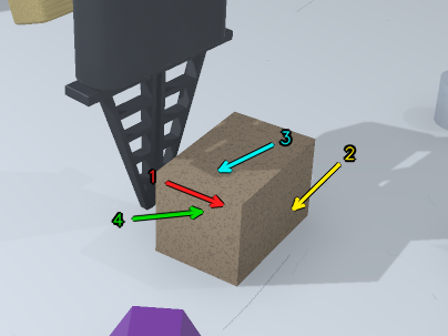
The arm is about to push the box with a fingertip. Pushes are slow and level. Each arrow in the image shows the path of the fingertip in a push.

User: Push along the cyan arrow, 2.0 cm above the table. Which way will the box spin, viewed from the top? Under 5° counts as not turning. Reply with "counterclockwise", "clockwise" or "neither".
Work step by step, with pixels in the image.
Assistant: The push goes from (272, 144) to (220, 170).
In the image, it goes mostly left.
The center of mass is at (235, 194). Projected to the push's height, it's at (235, 202).
The push's line passes above the center of mass.
Pushing left, above the center of mass, turns it counterclockwise.
Answer: counterclockwise
